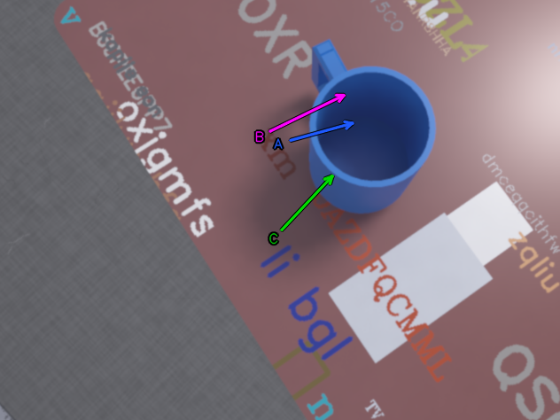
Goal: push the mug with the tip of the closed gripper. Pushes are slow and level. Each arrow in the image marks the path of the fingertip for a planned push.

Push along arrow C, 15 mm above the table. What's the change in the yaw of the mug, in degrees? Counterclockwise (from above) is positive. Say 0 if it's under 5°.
0
